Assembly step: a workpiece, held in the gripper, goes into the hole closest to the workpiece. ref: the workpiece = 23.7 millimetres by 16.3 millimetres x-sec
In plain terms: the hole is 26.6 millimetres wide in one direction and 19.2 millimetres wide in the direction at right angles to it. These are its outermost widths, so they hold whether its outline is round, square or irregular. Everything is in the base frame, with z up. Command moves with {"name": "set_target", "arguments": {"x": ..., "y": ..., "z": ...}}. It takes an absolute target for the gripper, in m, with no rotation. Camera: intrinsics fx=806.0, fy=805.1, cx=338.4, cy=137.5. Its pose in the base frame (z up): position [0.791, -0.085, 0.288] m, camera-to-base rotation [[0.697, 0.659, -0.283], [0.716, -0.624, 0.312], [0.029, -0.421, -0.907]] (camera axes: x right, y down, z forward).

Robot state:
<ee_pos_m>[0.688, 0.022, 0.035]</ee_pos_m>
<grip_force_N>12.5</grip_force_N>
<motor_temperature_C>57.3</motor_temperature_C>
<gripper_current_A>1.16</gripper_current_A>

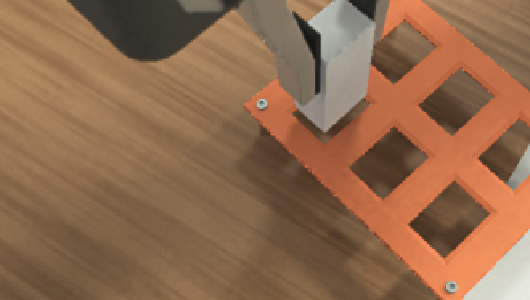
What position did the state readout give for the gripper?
[0.688, 0.022, 0.035]
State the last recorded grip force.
12.5 N
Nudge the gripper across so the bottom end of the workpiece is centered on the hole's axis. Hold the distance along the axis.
{"name": "set_target", "arguments": {"x": 0.688, "y": 0.023, "z": 0.035}}
